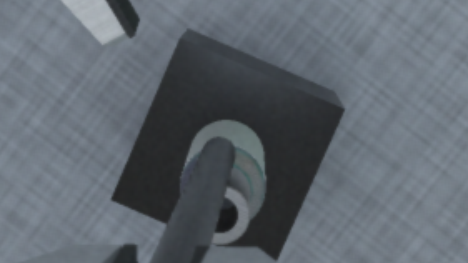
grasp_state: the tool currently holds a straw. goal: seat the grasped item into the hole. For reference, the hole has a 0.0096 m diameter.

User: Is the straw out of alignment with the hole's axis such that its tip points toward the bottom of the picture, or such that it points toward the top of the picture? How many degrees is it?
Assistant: 0°
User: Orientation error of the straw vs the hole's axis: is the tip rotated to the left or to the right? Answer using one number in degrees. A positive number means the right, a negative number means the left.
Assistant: +2
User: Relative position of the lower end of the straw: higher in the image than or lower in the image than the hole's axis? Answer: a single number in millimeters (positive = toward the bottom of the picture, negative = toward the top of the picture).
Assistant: -20.5
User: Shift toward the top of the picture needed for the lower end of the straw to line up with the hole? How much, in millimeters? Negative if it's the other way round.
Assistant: -20.5
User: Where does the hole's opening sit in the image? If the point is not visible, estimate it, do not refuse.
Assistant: (219, 214)
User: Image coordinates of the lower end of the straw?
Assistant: (219, 153)
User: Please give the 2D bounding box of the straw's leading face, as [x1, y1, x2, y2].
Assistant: [202, 136, 236, 170]
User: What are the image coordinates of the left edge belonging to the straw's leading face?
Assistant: (202, 153)
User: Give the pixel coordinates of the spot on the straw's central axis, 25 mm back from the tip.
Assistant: (212, 172)
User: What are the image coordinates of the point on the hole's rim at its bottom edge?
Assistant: (219, 233)
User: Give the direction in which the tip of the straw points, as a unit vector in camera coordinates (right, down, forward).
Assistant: [0.09, -0.11, 0.99]
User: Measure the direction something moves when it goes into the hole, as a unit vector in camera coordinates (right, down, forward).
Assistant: [0.05, -0.12, 0.99]
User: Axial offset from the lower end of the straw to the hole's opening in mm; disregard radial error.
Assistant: Unclear when looking along the axis: about 9 to 42 mm. A look from the side would settle it.
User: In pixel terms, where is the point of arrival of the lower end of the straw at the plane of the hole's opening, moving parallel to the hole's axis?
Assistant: (222, 135)
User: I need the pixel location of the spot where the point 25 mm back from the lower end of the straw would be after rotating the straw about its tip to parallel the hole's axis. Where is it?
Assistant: (216, 172)
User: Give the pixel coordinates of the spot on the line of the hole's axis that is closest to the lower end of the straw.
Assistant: (216, 240)
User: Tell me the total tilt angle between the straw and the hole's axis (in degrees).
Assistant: 2
